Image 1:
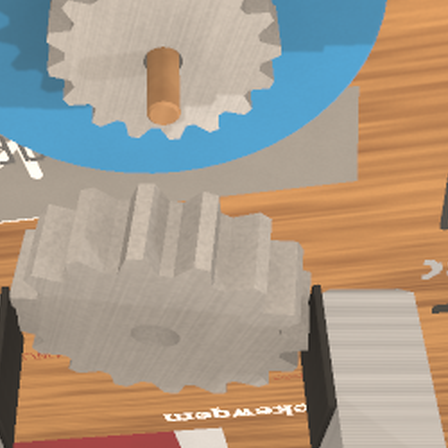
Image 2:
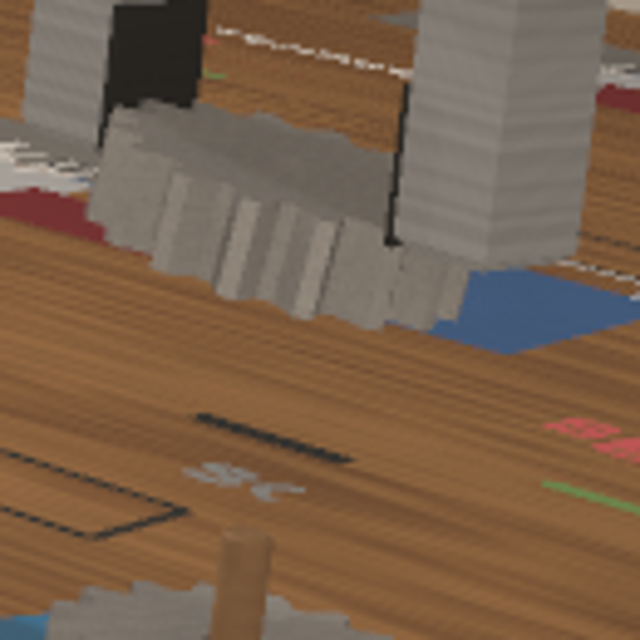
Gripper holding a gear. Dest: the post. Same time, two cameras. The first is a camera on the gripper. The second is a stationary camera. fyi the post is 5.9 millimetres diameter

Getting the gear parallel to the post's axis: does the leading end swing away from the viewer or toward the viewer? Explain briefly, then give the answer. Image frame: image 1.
Leading end at [165, 267]
10 mm back along its center line: [156, 327]
If it were straight, that would be at [165, 326]
The difference has a component of 1.7 px away from the viewer
At about 3.35 px/mm, that's 1.7 / 3.35 = 0.5 mm
Its rear end leans asin(0.5 / 10) = 3° that way, so its leading end points toward the viewer
Answer: away
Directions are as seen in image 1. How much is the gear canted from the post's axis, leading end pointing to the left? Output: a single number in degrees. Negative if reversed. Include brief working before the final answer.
Leading end at [165, 267]
10 mm back along its center line: [156, 327]
If it were straight, that would be at [165, 326]
The difference has a component of 9.3 px to the left
At about 6.96 px/mm, that's 9.3 / 6.96 = 1.3 mm
Its rear end leans asin(1.3 / 10) = 7° that way, so its leading end points to the right
Answer: -7
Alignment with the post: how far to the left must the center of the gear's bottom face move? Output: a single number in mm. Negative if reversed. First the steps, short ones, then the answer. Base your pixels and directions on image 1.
Leading end at [165, 267], post at [163, 115]
Gap along the axis ≈ 32.7 mm
Pushed straight on, it lands at [163, 108]
Its miss has a component of 0.1 px to the left
Scale that way ≈ 5.76 px/mm
Offset = 0.1 / 5.76 = 0.0 mm
Answer: 0.0
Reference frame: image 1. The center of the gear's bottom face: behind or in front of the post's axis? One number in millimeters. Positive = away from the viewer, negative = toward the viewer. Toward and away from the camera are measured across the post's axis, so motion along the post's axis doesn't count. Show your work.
Image 1: leading end at [165, 267], post at [163, 115]
Image 2: leading end at [270, 258], post at [247, 531]
Let g be the gap along the axis, d the offset away from image 1's camera, and s the offset to the right in image 1
s ≈ 0.0 mm
In image 1 it looks 22.7 mm out along the axis: 0.73 g + 0.68 d = 22.7
In image 2 it looks 31.0 mm out along the axis: 0.96 g + 0.21 d + 0.18 s = 31.0
Solving: g = 32.7 mm, d = -1.7 mm
Answer: -1.7
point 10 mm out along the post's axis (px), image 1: [164, 159]
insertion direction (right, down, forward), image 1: [0.00, -0.82, 0.57]
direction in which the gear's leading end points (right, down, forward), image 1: [0.13, -0.84, 0.52]
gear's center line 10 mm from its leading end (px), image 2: [292, 176]
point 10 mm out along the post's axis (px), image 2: [257, 448]
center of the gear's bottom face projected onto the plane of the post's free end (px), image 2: [237, 533]
